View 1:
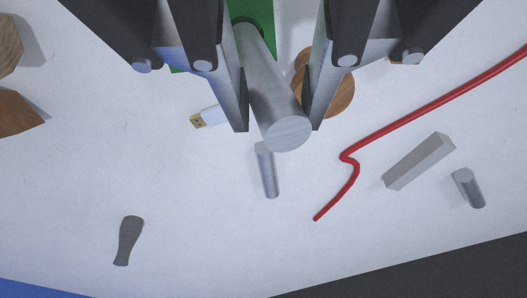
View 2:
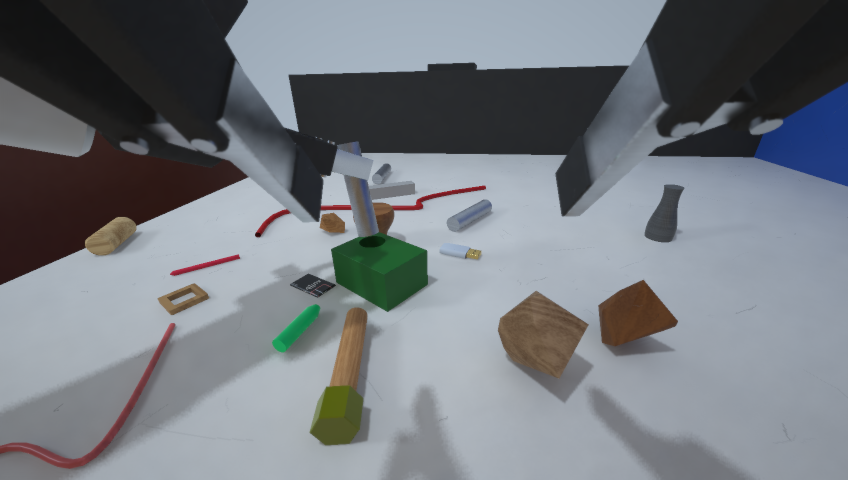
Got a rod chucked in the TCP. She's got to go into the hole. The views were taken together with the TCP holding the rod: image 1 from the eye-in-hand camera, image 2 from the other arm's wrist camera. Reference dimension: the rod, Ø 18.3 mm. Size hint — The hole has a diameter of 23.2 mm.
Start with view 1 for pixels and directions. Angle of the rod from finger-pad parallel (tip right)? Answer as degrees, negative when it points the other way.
-16
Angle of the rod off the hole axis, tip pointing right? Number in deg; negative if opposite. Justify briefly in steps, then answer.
Tip at (243, 39)
50 mm back along its center line: (268, 92)
If it were straight, that would be at (242, 95)
The difference has a component of 26.2 px right
At about 2.36 px/mm, that's 26.2 / 2.36 = 11.1 mm
Its tail end leans asin(11.1 / 50) = 13° that way, so its tip points left
Final answer: -13
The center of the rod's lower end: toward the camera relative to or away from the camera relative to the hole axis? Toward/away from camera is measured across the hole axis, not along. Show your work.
View 1: tip at (243, 39), hole at (243, 36)
View 2: tip at (368, 233), hole at (372, 241)
Let g be the gap along the axis, d the offset away from view 1's camera, and s the offset to the right in view 1
s ≈ -0.4 mm
In view 1 it looks 1.2 mm out along the axis: 0.43 g + 0.9 d = 1.2
In view 2 it looks 7.4 mm out along the axis: 0.9 g + 0.21 d + 0.38 s = 7.4
Solving: g = 9.1 mm, d = -3.0 mm
Final answer: toward
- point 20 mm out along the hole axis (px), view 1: (243, 54)
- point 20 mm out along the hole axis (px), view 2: (370, 220)
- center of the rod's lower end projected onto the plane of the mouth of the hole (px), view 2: (369, 242)
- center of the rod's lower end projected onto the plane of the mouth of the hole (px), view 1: (243, 31)
